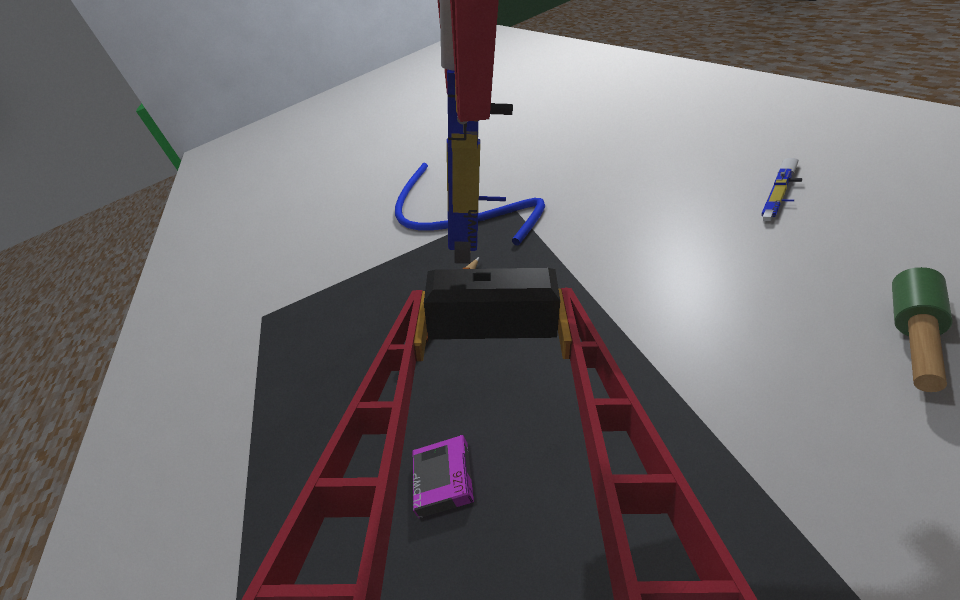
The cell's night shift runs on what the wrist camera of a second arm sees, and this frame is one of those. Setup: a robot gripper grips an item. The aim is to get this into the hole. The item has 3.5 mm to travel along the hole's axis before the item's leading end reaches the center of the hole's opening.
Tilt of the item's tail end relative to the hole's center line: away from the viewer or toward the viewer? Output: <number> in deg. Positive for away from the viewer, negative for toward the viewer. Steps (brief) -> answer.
Tip at (462, 260)
30 mm back along its center line: (463, 162)
If it were straight, that would be at (456, 157)
The difference has a component of 5.2 px toward the viewer
At about 1.96 px/mm, that's 5.2 / 1.96 = 2.7 mm
Its tail end leans asin(2.7 / 30) = 5° that way, so its tip points away from the viewer
Final answer: -5
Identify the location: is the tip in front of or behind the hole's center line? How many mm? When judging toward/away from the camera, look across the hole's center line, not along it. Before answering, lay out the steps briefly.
Tip at (462, 260), hole at (481, 276)
Gap along the axis ≈ 3.5 mm
Pushed straight in, it lands at (463, 270)
Its miss has a component of 7.1 px away from the viewer
Scale that way ≈ 2.26 px/mm
Offset = 7.1 / 2.26 = 3.1 mm
Final answer: 3.1 mm behind
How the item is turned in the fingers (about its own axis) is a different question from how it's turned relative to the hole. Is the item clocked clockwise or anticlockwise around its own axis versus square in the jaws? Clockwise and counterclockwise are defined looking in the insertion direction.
Clockwise
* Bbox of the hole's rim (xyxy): [473, 273, 490, 280]
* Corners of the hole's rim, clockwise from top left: (473, 273), (489, 273), (490, 280), (473, 280)
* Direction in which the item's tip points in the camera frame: [-0.03, 0.70, 0.71]
